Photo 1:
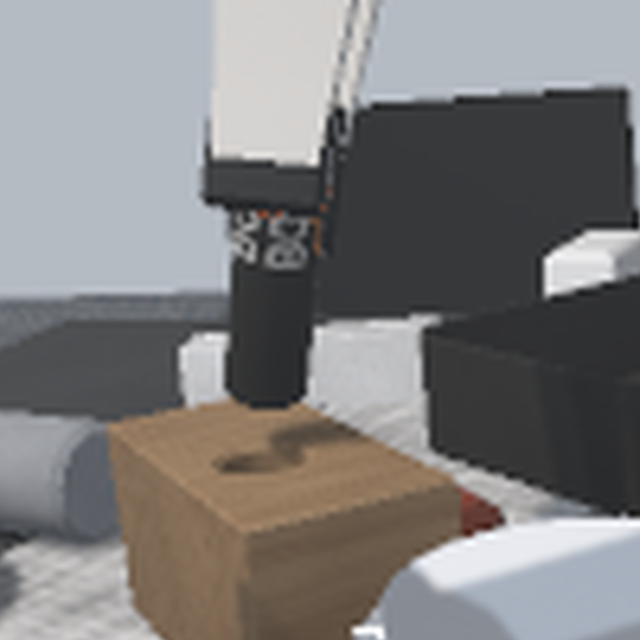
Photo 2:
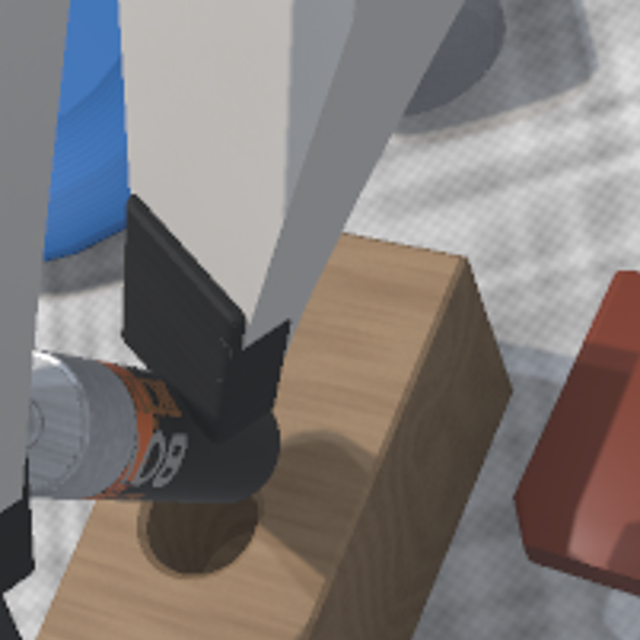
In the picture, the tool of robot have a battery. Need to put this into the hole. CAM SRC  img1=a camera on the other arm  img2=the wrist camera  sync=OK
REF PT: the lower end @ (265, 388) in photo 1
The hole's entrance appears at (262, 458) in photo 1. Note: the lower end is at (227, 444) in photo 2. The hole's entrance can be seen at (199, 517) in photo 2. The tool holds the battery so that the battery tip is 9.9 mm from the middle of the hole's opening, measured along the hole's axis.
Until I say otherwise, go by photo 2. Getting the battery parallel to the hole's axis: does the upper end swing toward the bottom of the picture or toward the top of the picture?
up
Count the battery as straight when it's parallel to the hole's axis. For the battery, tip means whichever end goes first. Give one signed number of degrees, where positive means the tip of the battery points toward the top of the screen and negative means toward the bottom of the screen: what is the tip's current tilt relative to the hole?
21
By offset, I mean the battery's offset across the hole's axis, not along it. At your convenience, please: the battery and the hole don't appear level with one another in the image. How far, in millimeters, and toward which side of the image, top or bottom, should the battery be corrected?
Toward the bottom, 4.4 mm
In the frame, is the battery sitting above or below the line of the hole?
Above
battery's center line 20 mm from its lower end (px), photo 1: (274, 286)
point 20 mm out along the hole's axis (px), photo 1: (248, 341)
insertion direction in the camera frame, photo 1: [0.11, 0.97, 0.20]
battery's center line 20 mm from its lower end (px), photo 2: (156, 437)
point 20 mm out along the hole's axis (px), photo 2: (145, 451)
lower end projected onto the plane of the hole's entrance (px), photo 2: (250, 477)
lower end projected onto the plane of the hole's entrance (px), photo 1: (271, 443)
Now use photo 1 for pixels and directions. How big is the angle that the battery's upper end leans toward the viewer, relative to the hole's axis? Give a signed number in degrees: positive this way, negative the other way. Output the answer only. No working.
21
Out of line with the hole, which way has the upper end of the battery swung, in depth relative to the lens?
Toward the lens
